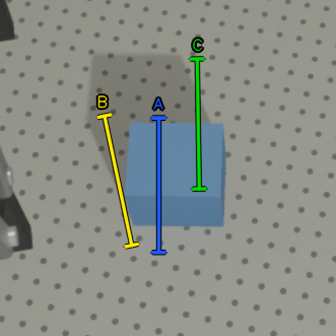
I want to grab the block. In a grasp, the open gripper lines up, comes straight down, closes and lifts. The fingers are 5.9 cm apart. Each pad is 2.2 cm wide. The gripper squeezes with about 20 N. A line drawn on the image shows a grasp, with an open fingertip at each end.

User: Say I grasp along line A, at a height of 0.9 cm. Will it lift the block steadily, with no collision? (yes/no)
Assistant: yes
